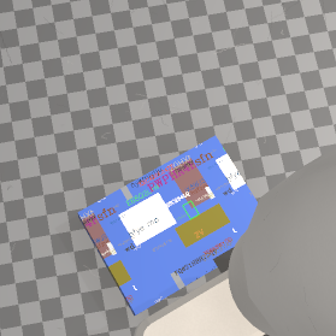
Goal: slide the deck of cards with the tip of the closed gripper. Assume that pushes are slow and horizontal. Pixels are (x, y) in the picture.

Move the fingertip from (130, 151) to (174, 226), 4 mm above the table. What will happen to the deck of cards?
It slides along with almost no turn.
